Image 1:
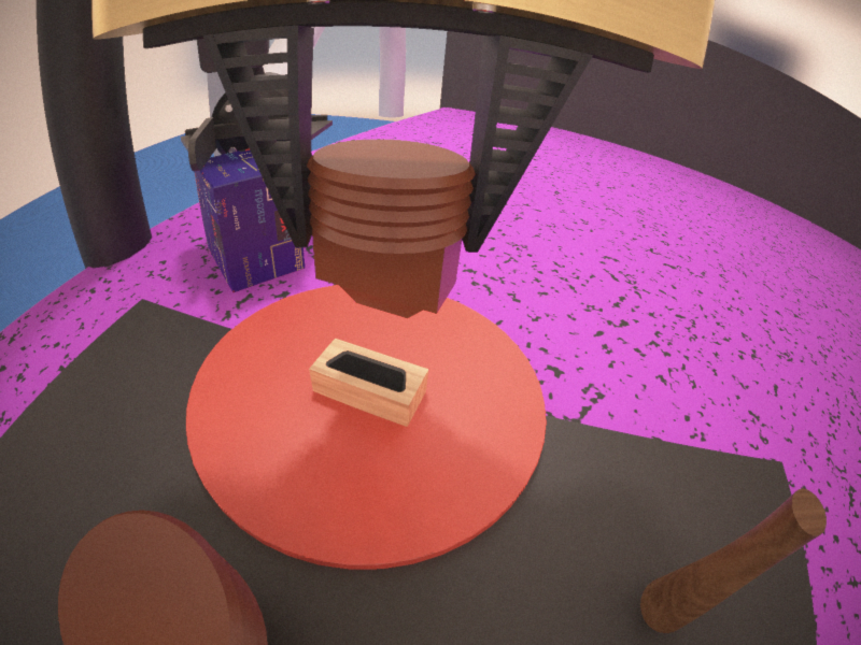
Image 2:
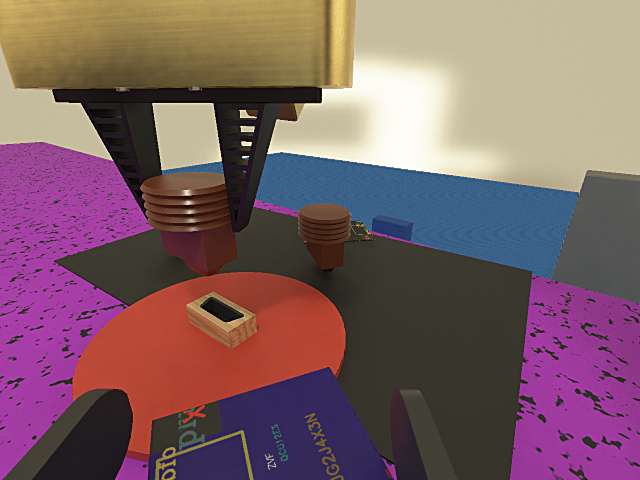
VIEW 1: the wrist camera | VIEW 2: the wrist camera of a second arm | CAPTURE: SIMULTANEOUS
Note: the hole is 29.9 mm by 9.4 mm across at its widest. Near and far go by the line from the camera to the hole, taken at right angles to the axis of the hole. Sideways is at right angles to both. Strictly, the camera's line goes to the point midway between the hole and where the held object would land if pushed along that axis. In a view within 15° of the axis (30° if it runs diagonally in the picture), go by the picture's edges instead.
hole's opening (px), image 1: (368, 369)
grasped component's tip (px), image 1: (384, 305)
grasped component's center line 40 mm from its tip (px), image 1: (389, 189)
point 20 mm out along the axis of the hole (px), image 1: (367, 326)
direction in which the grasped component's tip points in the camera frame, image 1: [-0.09, 0.78, 0.62]
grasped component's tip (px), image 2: (202, 270)
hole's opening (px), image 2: (219, 309)
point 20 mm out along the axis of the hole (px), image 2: (215, 279)
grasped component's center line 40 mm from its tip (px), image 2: (191, 199)
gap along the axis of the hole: 26.7 mm
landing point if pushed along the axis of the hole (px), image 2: (208, 311)
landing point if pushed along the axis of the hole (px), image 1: (384, 364)
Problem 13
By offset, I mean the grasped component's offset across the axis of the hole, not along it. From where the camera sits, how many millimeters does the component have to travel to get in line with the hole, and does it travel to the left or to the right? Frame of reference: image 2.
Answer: 6.2 mm, to the right
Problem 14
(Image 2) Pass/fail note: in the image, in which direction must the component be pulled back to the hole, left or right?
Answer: Right
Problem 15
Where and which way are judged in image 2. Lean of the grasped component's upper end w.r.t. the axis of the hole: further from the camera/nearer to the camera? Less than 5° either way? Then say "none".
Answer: none
